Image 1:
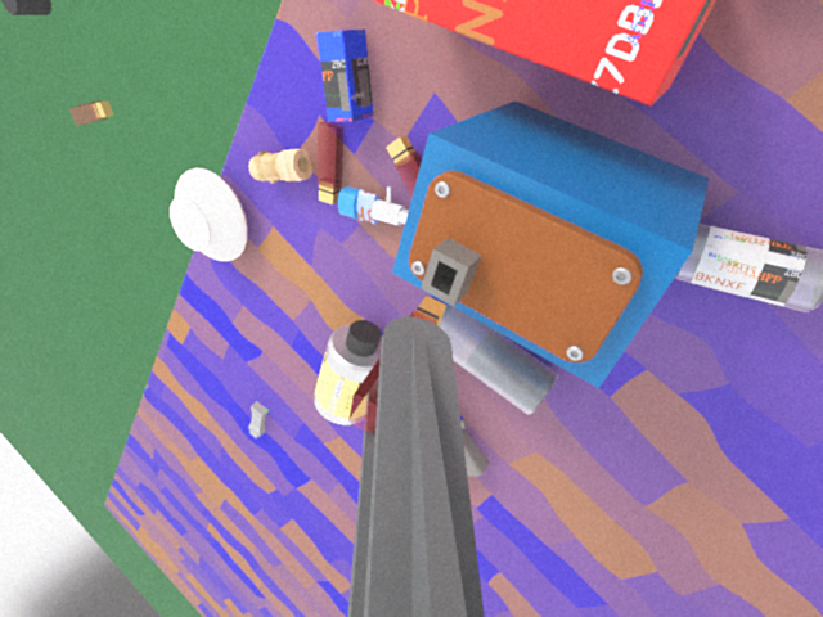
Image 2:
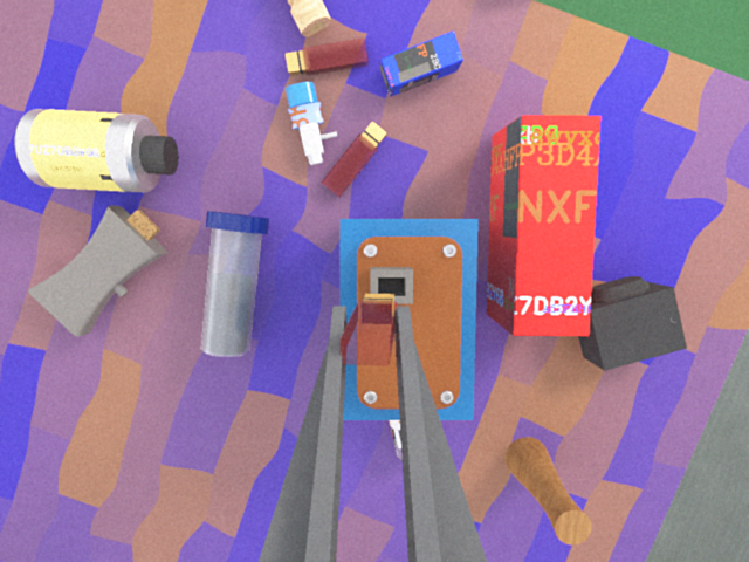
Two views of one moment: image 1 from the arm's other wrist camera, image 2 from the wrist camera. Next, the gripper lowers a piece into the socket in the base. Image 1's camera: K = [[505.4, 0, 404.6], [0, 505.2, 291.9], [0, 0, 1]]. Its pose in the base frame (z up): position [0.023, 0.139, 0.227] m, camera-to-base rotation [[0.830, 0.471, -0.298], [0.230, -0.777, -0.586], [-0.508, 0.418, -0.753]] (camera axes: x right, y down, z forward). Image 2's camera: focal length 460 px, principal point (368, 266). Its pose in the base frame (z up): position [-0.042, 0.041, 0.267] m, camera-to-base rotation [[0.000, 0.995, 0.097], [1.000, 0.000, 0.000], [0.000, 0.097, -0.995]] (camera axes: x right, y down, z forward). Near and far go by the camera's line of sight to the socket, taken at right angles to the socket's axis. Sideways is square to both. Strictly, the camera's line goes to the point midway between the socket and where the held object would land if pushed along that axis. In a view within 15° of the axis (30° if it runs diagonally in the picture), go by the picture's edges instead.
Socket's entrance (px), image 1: (443, 278)
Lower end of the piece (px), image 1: (433, 311)
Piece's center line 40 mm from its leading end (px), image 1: (371, 403)
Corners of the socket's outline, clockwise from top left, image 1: (438, 260), (457, 270), (448, 295), (430, 285)
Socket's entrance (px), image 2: (391, 287)
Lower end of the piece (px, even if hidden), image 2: (380, 302)
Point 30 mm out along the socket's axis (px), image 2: (396, 300)
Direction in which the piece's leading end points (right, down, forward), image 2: [0.12, -0.21, 0.97]
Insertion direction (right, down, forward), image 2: [0.00, -0.10, 1.00]
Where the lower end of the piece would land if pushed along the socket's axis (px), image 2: (379, 297)
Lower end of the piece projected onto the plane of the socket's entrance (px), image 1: (450, 295)
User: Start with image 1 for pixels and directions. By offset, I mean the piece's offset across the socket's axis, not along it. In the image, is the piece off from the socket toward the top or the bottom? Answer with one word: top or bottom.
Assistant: bottom
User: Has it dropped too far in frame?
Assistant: Yes
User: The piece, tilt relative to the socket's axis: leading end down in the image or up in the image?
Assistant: Up
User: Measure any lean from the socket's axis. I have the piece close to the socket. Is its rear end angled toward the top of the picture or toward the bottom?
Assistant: Bottom
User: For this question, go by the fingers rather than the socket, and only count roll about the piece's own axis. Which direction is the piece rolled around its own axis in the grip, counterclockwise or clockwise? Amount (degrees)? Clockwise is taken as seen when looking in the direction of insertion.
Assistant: 0°
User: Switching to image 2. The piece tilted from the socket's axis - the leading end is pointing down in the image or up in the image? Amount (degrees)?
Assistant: Up, 7°
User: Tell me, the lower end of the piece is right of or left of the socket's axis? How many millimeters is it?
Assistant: Left, 5 mm
